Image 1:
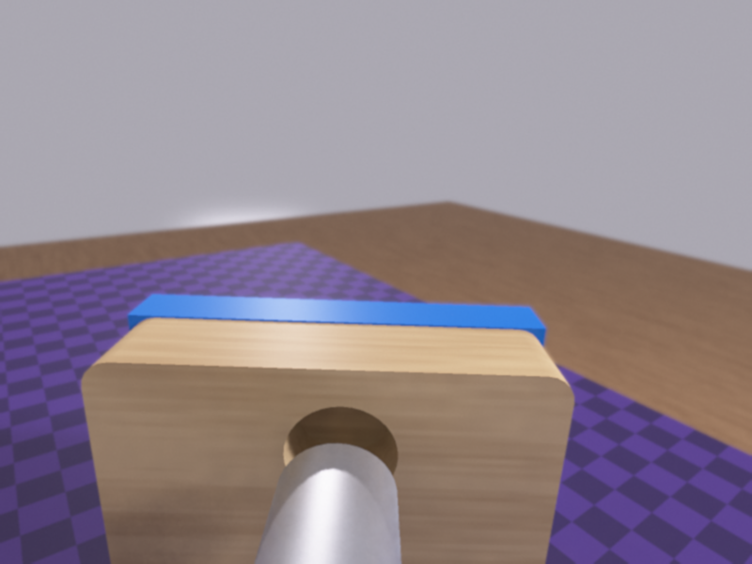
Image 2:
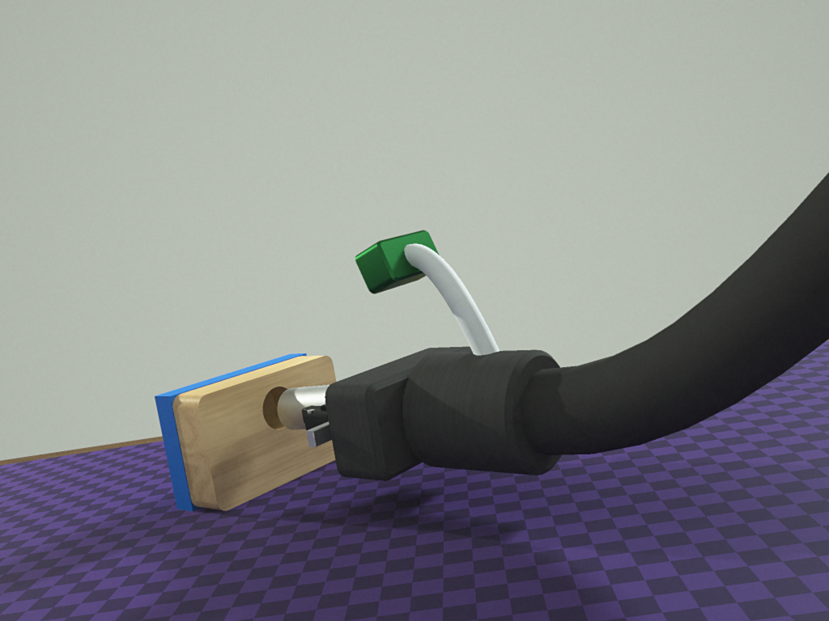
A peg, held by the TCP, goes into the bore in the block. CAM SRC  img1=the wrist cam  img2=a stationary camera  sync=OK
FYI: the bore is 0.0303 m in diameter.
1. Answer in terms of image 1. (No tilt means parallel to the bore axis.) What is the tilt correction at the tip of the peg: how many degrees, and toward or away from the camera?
4° toward the camera
